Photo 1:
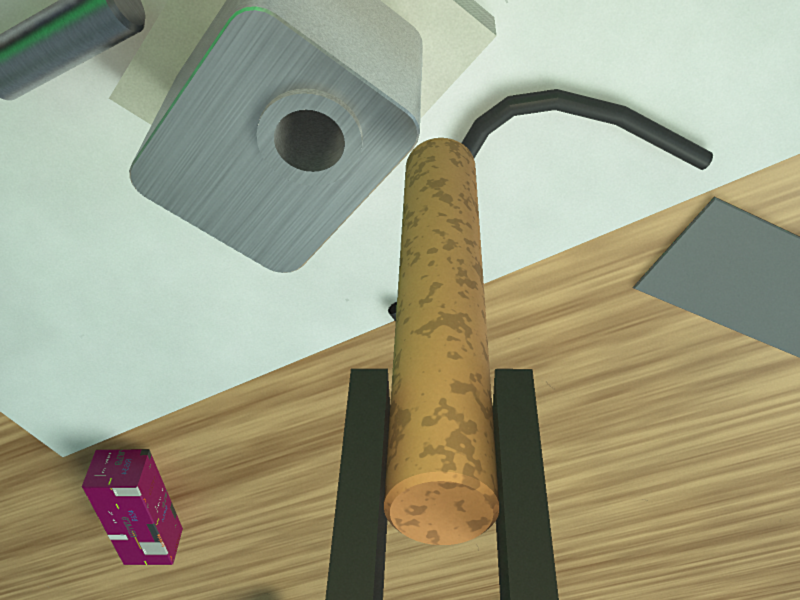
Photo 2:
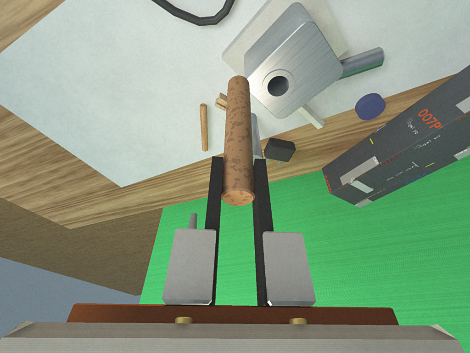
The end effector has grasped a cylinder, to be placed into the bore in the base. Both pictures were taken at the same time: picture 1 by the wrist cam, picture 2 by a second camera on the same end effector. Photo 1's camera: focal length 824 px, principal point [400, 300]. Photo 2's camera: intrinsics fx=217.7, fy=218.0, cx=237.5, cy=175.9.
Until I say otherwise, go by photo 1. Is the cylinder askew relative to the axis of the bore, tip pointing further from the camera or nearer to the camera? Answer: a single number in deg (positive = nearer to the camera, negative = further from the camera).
-3
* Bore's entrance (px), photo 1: [309, 141]
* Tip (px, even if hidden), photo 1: [440, 167]
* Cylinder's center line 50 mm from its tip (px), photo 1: [440, 293]
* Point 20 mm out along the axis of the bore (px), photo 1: [299, 186]
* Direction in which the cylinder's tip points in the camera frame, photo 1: [0.04, -0.62, 0.78]
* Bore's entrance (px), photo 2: [278, 86]
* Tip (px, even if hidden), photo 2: [238, 85]
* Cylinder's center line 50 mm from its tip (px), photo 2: [238, 128]
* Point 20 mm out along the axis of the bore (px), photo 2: [281, 99]
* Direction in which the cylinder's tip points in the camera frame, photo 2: [0.01, -0.81, 0.59]
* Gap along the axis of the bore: 8 mm
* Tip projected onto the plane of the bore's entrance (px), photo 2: [238, 80]
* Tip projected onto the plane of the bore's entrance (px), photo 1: [440, 149]
